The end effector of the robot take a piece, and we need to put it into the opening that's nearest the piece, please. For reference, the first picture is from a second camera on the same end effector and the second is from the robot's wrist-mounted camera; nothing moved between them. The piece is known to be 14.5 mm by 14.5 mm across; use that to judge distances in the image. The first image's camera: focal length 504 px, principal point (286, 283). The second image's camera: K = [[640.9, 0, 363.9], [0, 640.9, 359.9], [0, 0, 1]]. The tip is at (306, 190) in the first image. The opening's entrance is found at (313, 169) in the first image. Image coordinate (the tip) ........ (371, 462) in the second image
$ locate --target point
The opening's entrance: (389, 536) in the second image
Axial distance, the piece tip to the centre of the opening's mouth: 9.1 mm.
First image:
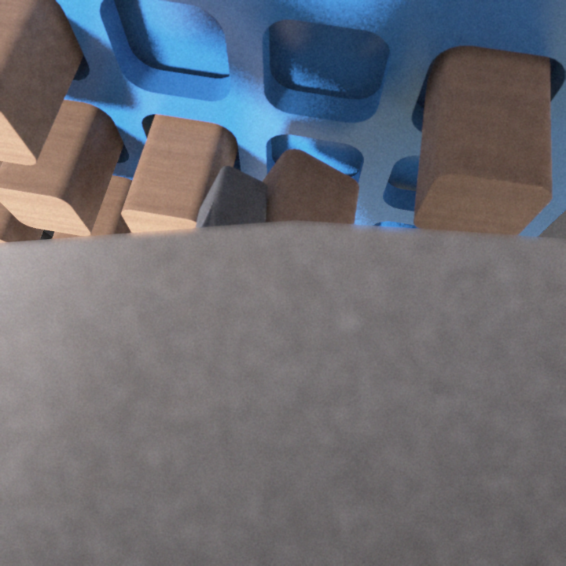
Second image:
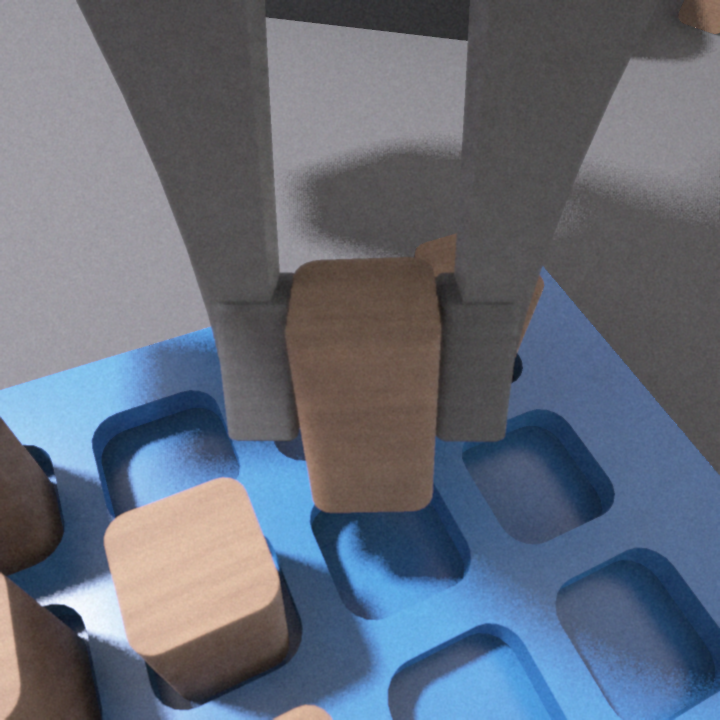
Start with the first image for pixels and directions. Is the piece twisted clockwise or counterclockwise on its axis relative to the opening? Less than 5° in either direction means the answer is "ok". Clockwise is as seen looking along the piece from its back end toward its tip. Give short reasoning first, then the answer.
Across its tip, its midline runs from (269, 170) to (341, 208)
Matched to the opening, that would run from (265, 183) to (348, 197)
So it's rolled about 25° clockwise
Answer: clockwise
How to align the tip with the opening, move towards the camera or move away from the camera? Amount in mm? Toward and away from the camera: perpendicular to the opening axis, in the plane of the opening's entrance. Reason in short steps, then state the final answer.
The first image: tip at (306, 190), opening at (313, 169)
The second image: tip at (371, 462), opening at (389, 536)
Let g be the gap along the axis, d the offset away from the first image's camera, and s the offset to the right in the first image
s ≈ -0.4 mm
In the first image it looks 3.7 mm out along the axis: 0.82 g + 0.57 d = 3.7
In the second image it looks 8.1 mm out along the axis: 0.37 g - 0.75 d + 0.55 s = 8.1
Solving: g = 9.1 mm, d = -6.6 mm
Answer: away, 6.6 mm
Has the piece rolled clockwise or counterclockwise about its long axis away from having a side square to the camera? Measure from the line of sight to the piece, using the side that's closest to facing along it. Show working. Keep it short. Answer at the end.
Across its tip, its midline runs from (269, 170) to (341, 208)
Square to the camera, that would run from (265, 181) to (347, 199)
So it's rolled about 21° clockwise
Answer: clockwise
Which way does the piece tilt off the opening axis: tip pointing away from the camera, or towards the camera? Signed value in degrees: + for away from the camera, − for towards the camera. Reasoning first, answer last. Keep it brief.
If it were straight, the piece would be seen about 58° from end-on
It's seen about 46° from end-on
Its back end leans 58 - 46 = 12° towards the camera, so its tip points away from the camera
Answer: +12
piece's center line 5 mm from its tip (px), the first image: (301, 211)
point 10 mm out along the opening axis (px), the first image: (304, 214)
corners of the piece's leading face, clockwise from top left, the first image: (290, 143), (365, 185), (320, 229), (252, 194)
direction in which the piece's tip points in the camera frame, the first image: [0.18, -0.81, 0.56]
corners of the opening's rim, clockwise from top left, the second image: (299, 502), (418, 455), (483, 571), (355, 632)
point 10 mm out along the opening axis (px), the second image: (396, 505)
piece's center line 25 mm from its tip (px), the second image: (363, 305)
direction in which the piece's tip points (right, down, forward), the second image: [0.04, 0.73, 0.68]
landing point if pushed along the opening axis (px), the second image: (367, 493)
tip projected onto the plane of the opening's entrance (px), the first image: (314, 147)
